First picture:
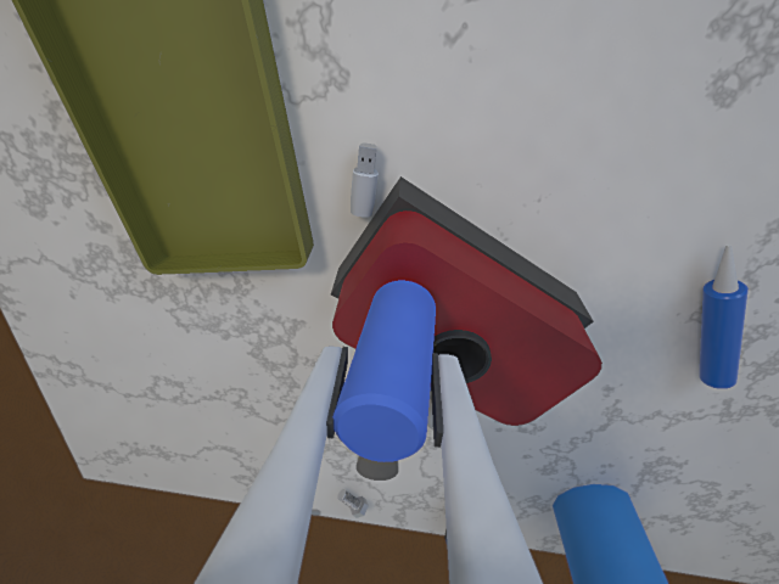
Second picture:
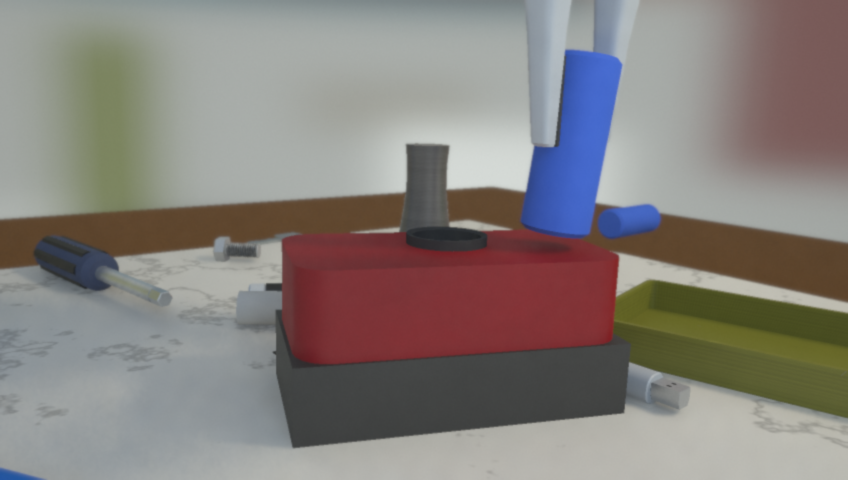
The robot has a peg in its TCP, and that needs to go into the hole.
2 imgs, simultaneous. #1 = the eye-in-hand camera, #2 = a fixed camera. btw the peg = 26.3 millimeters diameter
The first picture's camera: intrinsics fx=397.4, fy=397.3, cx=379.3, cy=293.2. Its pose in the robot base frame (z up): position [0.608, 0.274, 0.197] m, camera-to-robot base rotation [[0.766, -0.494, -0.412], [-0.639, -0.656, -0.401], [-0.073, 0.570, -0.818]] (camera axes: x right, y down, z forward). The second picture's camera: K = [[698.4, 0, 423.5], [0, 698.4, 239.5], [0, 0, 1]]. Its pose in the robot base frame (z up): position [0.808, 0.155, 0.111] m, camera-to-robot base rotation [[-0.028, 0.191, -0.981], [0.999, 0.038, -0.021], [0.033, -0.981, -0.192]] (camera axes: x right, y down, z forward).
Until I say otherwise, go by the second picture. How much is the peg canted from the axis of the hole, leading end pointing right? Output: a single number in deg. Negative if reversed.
-7
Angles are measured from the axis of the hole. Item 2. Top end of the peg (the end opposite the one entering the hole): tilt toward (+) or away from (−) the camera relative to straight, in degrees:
-2°
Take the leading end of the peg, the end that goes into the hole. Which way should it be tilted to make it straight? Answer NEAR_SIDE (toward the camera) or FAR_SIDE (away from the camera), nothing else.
FAR_SIDE
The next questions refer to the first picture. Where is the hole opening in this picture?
(456, 361)
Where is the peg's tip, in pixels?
(404, 306)
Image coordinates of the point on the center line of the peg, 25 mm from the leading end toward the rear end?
(396, 342)
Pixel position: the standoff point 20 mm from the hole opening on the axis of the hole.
(460, 395)
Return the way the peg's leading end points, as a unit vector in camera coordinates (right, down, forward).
[0.16, -0.50, 0.85]
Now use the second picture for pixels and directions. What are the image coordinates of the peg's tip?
(553, 231)
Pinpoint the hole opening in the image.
(446, 233)
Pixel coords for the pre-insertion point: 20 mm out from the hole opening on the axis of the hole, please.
(448, 181)
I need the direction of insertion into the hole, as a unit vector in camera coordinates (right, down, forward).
[-0.03, 0.98, 0.19]
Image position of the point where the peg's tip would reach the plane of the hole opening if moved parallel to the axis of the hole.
(553, 238)
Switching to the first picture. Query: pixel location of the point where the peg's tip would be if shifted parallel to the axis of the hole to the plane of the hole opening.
(404, 302)
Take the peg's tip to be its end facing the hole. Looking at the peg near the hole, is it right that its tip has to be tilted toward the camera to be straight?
Yes
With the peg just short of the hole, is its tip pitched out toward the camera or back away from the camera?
Back away from the camera
